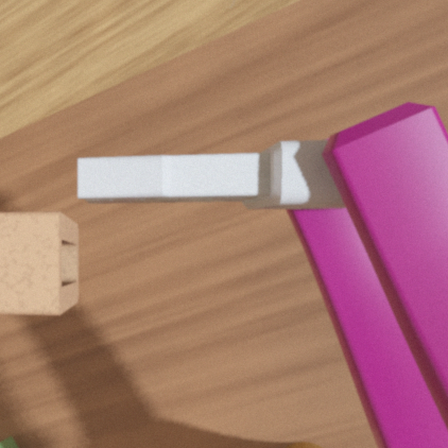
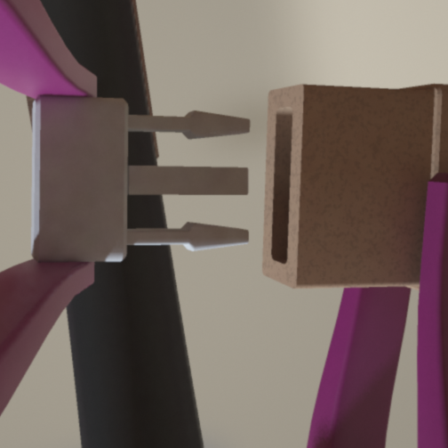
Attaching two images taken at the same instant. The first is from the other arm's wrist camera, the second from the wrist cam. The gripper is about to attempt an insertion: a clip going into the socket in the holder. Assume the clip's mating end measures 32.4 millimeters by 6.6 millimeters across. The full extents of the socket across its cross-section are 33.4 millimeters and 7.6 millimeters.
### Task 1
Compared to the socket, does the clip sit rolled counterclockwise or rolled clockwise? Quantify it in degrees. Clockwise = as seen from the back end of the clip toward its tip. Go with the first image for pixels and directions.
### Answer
counterclockwise, 3°
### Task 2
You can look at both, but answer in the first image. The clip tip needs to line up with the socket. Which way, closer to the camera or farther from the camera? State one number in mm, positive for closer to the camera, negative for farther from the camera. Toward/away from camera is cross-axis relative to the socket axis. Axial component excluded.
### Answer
0.8
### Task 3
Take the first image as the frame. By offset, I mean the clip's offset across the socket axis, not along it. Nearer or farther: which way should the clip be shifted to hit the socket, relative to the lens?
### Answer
Nearer
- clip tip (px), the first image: x=84, y=183
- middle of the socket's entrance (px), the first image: x=69, y=263
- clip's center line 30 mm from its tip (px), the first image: x=260, y=179
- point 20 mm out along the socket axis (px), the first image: x=184, y=263
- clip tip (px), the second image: x=243, y=181
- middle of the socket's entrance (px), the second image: x=281, y=185
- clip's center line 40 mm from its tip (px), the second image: x=76, y=179
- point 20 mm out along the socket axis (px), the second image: x=193, y=184
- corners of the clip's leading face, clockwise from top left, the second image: x=238, y=121, x=250, y=118, x=248, y=244, x=237, y=241
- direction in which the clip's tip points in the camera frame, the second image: [0.98, 0.01, 0.21]
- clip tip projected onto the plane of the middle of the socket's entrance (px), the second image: x=253, y=181
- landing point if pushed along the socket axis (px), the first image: x=70, y=183
